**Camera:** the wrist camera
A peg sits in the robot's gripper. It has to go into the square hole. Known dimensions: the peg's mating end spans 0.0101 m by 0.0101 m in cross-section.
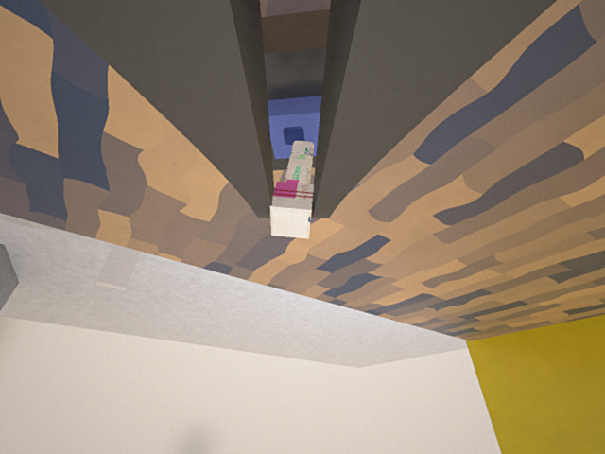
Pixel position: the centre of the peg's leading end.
(303, 150)
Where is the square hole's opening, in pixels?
(293, 135)
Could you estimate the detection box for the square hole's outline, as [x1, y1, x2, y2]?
[281, 125, 305, 145]
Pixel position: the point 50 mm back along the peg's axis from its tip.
(291, 218)
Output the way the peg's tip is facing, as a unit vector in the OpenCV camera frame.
[0.09, -0.69, 0.72]
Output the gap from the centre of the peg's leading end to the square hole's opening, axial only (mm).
9.3 mm
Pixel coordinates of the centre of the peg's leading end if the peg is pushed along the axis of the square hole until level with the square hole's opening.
(303, 138)
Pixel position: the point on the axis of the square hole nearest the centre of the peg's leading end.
(293, 147)
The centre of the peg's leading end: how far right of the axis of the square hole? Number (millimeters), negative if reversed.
4.9
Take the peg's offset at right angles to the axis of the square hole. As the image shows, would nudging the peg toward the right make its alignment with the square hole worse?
Yes
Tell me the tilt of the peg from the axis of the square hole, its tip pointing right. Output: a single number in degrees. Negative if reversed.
5
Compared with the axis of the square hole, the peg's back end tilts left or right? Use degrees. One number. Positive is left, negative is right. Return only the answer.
5
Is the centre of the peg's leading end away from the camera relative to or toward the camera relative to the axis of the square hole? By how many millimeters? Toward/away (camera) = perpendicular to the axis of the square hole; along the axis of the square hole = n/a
away, 1.6 mm
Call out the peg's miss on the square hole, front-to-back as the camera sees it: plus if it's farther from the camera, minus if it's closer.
+1.6 mm
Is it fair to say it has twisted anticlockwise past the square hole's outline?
No
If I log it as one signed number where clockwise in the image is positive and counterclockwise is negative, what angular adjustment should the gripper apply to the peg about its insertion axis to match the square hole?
-8°
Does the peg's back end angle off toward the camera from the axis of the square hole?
yes
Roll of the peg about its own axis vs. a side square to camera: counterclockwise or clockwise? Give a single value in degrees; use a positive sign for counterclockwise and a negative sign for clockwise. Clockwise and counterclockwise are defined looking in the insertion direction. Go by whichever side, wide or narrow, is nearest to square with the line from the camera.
7
